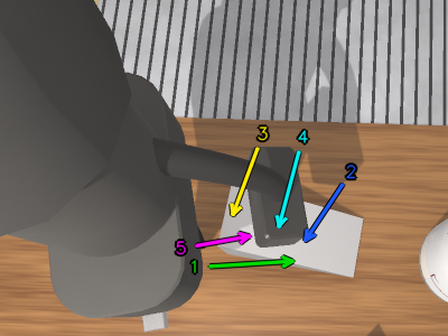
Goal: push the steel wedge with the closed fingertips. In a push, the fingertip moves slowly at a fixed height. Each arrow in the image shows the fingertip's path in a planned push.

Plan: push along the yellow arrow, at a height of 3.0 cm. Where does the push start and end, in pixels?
From (257, 148) to (232, 214)

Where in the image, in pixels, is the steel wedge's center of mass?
(276, 229)

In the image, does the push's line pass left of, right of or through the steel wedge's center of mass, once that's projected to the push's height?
Left of it

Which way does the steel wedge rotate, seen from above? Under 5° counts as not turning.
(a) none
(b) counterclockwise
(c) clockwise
b
